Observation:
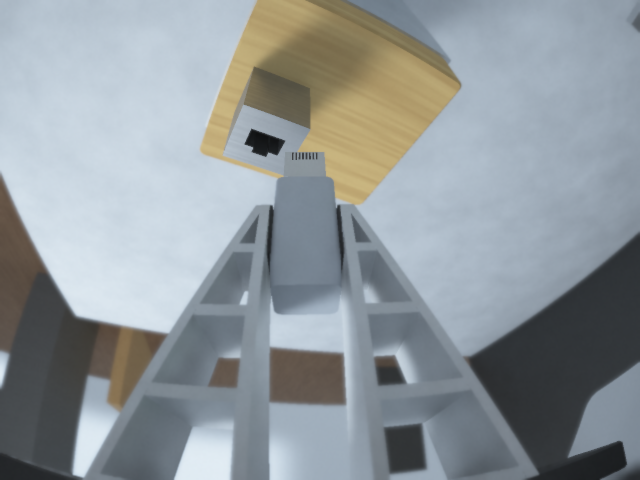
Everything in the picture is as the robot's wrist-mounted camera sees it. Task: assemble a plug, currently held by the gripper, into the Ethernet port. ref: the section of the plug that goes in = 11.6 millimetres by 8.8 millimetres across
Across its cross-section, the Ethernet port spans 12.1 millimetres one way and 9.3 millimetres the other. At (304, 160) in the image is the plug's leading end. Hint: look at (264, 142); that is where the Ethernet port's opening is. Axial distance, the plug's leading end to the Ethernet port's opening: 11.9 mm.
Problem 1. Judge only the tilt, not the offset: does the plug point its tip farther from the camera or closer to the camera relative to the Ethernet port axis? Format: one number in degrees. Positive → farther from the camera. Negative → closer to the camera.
2

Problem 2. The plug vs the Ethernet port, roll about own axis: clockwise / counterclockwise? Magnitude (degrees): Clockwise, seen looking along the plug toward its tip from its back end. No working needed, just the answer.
26° counterclockwise

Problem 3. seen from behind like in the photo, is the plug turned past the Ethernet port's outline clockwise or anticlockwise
anticlockwise

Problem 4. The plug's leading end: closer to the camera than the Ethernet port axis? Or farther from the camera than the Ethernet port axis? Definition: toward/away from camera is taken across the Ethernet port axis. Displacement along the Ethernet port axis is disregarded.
Closer

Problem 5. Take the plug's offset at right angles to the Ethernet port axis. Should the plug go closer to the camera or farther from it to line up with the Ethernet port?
Farther

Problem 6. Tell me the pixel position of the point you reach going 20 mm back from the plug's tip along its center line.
(305, 207)

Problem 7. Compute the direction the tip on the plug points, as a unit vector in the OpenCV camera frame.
[-0.03, -0.77, 0.63]

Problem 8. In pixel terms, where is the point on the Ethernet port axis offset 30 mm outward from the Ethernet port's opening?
(256, 209)

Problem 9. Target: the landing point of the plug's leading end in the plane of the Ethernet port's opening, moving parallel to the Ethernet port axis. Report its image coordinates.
(304, 137)

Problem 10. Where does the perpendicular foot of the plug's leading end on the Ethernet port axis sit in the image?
(261, 165)

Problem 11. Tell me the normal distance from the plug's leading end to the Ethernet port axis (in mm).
13
